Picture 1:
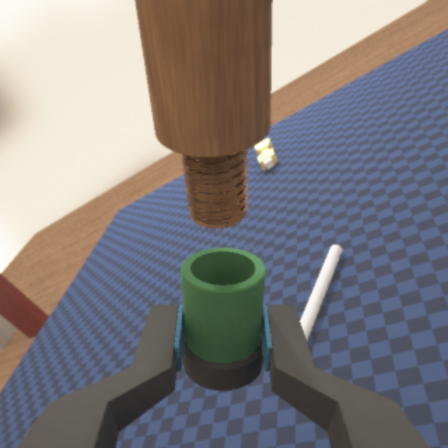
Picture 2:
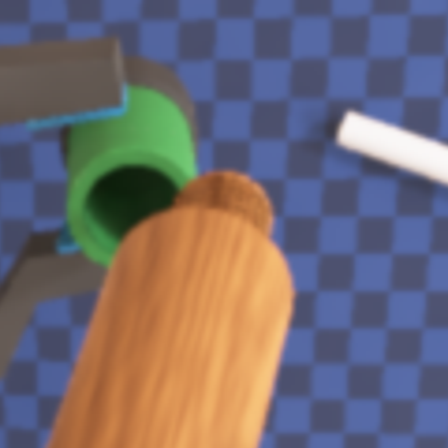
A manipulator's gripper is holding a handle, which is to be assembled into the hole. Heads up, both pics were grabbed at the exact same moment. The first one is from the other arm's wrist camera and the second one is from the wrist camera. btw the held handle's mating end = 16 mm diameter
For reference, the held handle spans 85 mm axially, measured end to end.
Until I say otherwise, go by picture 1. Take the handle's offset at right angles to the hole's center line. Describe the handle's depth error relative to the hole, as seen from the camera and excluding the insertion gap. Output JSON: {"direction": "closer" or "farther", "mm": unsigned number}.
{"direction": "farther", "mm": 13.7}
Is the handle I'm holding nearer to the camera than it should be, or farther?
It's farther than it should be.
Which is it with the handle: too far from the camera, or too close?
Too far from the camera, 13.7 mm.
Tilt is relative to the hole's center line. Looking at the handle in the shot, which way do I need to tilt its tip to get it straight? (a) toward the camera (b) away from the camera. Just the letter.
a
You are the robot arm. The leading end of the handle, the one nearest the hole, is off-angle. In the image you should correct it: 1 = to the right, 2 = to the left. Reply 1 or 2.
2
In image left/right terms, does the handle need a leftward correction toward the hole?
No
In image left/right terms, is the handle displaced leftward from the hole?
Yes
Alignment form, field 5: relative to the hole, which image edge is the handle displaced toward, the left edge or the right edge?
Left edge
